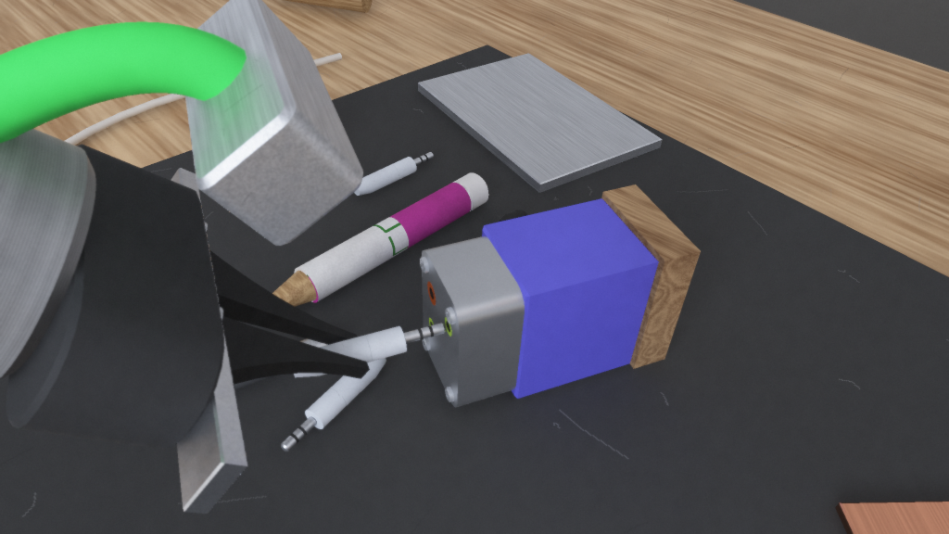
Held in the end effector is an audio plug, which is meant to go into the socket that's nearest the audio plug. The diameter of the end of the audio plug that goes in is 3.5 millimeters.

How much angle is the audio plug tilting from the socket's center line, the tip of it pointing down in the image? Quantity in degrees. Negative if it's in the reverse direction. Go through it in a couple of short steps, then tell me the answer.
Tip at (444, 327)
30 mm back along its center line: (352, 352)
If it were straight, that would be at (352, 352)
The difference has a component of 0.1 px down in the image
At about 3.25 px/mm, that's 0.1 / 3.25 = 0.0 mm
Its back end leans asin(0.0 / 30) = 0° that way
=> 0
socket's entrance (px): (448, 326)
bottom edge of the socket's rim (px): (449, 332)
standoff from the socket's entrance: 1.4 mm
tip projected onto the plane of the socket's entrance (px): (448, 326)
